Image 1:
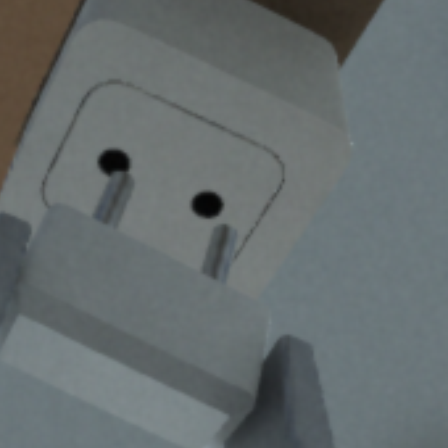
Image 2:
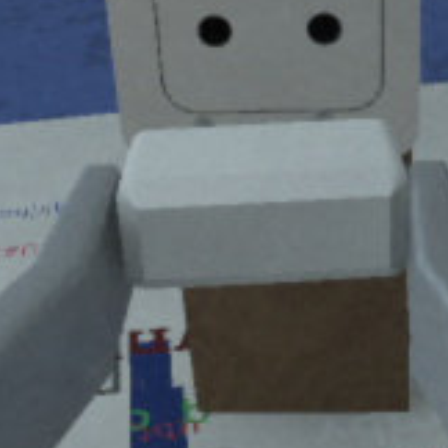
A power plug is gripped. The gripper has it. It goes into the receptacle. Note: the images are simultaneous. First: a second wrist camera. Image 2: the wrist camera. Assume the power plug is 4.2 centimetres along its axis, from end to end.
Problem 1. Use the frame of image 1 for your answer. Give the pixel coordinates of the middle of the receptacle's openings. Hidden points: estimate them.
(161, 184)
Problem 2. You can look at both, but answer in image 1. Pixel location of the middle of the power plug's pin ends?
(174, 206)
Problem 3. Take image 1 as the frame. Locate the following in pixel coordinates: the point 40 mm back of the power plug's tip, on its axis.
(115, 377)
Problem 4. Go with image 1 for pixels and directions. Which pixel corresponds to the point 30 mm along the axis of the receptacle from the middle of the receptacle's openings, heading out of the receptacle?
(146, 280)
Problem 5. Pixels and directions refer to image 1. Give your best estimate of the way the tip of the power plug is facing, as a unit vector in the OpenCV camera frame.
[0.17, -0.64, 0.75]
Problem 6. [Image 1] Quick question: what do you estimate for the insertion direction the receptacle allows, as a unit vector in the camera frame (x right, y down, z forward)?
[0.04, -0.60, 0.80]
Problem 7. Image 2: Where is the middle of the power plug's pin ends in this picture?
(262, 124)
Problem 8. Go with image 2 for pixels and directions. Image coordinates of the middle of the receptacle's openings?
(269, 30)
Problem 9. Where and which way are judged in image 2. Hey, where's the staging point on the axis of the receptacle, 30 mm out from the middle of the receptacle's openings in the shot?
(254, 104)
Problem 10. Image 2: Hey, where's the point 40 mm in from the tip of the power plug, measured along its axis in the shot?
(265, 232)
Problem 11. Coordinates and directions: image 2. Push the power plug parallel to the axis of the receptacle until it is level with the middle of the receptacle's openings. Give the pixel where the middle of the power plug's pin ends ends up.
(271, 74)
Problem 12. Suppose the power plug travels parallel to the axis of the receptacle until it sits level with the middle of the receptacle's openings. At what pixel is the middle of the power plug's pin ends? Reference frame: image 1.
(181, 148)
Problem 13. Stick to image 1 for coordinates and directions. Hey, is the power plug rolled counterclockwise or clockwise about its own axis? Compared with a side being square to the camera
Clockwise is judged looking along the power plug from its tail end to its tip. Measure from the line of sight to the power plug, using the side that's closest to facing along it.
clockwise
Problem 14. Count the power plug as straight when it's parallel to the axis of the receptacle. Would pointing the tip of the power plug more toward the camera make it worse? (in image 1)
Yes
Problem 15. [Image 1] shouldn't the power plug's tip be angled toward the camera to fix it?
no
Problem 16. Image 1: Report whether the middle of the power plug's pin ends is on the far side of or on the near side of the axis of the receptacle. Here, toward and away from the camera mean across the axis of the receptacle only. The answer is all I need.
near side
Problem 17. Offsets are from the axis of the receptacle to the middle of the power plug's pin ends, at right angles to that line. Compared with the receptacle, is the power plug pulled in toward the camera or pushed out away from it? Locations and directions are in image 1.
Pulled in
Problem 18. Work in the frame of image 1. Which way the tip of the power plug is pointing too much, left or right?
It points too much to the right.
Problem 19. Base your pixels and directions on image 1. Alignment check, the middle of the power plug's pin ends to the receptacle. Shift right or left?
left
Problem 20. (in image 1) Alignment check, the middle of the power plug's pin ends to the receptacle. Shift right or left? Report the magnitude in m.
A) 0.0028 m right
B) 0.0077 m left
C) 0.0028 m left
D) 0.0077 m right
C
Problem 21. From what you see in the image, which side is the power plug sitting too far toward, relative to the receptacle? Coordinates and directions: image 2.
The right
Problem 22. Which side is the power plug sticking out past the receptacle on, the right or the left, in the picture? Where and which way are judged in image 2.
right
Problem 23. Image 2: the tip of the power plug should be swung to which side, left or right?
right
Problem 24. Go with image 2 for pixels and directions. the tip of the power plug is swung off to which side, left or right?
left
